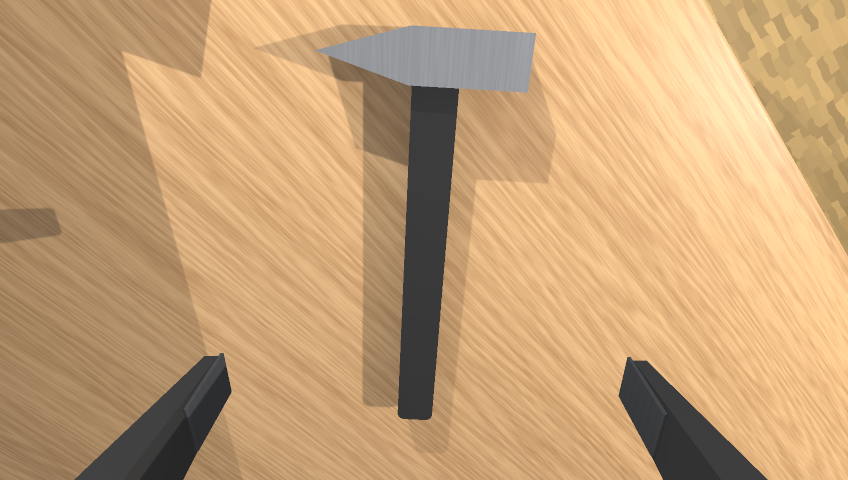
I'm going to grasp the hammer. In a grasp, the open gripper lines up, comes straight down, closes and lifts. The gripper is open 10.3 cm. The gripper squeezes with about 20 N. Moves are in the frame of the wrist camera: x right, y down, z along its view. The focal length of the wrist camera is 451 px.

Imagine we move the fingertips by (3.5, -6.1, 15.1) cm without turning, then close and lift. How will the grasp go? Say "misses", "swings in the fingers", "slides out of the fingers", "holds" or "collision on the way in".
swings in the fingers
